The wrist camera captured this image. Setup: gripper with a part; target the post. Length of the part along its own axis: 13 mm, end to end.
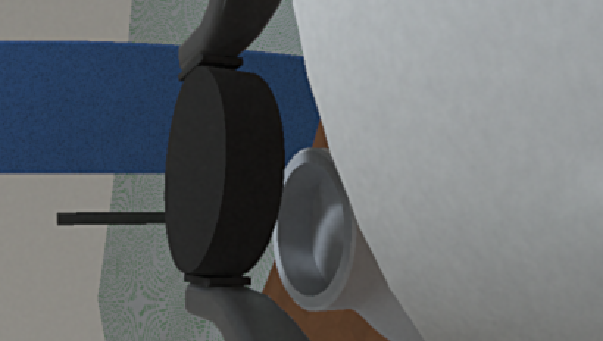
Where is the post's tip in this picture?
(307, 229)
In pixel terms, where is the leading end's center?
(241, 174)
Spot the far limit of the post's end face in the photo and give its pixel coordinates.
(272, 226)
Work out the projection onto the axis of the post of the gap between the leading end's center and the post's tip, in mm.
22.2 mm
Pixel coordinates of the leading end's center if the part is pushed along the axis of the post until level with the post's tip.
(319, 176)
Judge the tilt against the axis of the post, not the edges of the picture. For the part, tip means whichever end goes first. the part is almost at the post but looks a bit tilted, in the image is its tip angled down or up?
its tip is angled down.
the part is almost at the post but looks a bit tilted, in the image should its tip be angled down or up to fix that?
its tip should be angled up.
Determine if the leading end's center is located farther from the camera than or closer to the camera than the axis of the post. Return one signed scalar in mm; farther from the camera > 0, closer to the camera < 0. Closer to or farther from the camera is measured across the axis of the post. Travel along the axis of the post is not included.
-6.0
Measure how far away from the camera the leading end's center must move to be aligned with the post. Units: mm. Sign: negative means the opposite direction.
+6.0
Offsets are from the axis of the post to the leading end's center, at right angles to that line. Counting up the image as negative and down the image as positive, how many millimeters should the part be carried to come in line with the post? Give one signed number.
+13.2 mm
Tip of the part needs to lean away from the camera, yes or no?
Yes
